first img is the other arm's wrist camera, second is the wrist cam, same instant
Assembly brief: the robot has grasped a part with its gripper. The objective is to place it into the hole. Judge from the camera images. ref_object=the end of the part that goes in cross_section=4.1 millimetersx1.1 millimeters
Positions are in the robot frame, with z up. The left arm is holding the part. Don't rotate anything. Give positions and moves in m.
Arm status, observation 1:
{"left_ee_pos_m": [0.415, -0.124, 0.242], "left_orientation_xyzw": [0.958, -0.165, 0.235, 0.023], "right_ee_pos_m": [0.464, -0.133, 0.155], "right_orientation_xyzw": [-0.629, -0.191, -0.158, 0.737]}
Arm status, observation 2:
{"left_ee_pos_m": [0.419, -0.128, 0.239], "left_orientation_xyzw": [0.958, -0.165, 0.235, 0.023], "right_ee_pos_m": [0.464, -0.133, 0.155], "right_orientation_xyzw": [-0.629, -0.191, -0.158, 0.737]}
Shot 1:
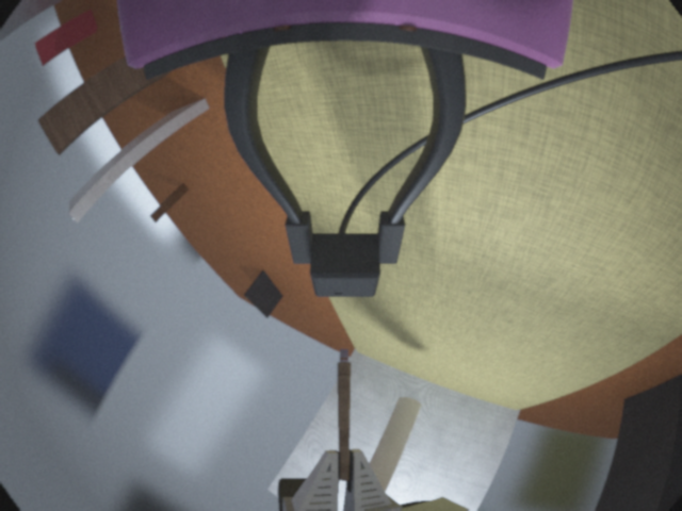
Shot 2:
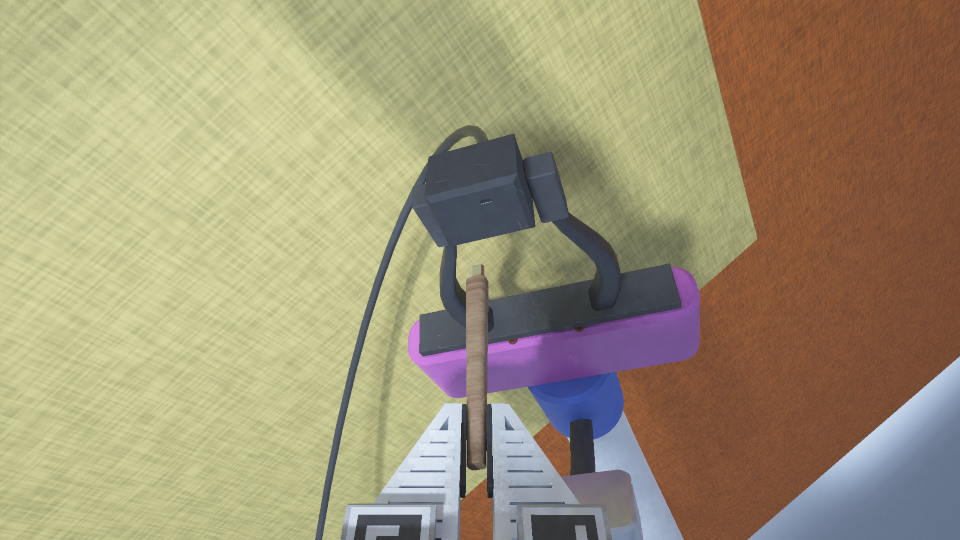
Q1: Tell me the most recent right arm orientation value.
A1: [-0.629, -0.191, -0.158, 0.737]
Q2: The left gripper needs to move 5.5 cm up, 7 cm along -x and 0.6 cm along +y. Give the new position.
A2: [0.349, -0.122, 0.294]
